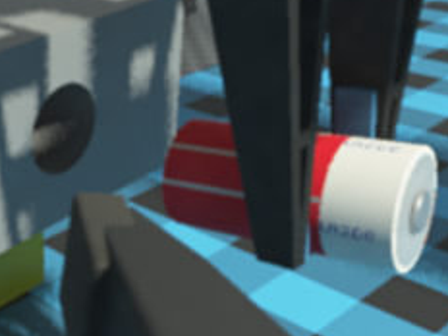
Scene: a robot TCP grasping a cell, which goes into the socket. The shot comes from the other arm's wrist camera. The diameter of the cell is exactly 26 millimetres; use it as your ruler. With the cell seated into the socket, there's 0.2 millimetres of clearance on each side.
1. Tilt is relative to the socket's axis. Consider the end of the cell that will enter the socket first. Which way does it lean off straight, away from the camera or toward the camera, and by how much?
Toward the camera, 2°

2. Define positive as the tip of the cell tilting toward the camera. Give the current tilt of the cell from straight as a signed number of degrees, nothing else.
2

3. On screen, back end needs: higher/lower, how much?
Lower, 8°
